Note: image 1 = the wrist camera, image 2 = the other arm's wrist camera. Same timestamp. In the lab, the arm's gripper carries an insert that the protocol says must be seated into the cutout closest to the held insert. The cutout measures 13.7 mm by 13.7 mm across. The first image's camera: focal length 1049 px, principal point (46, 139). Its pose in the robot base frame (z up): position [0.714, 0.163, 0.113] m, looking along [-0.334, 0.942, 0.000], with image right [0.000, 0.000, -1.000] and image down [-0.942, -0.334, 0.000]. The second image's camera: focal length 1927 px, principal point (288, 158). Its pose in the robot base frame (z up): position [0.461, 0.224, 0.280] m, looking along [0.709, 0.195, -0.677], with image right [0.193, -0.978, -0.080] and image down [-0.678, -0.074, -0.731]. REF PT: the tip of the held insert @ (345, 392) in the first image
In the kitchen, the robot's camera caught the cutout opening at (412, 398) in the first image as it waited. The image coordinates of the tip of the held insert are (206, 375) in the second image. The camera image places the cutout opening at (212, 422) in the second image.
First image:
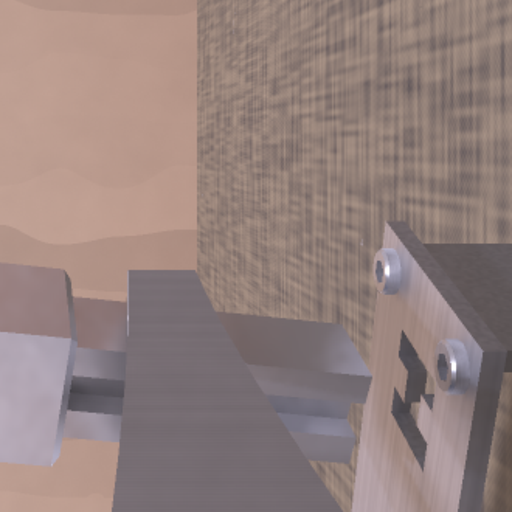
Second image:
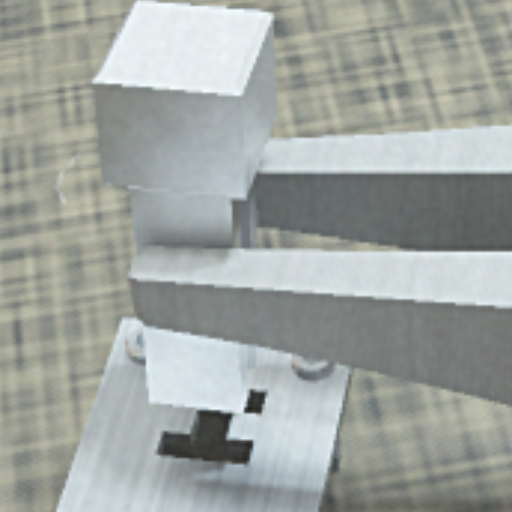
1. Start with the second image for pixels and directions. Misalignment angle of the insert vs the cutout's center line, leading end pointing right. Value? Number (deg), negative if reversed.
-4
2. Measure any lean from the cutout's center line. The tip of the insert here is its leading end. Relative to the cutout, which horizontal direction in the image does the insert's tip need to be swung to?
Right
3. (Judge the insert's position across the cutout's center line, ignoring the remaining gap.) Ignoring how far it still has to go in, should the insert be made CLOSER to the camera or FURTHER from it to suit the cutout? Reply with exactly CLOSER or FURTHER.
CLOSER
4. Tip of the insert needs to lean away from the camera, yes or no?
Yes
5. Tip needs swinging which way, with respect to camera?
Away from the camera.
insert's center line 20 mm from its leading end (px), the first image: (201, 377)
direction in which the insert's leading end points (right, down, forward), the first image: [0.99, 0.11, 0.07]
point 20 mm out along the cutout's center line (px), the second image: (196, 329)
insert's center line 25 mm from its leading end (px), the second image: (197, 236)
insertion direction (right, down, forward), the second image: [0.08, 0.73, 0.68]
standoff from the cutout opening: 9 mm
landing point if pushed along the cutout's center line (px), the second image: (213, 417)
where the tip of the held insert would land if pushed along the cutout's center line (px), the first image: (413, 392)
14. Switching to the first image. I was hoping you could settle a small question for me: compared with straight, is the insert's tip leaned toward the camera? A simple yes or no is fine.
No
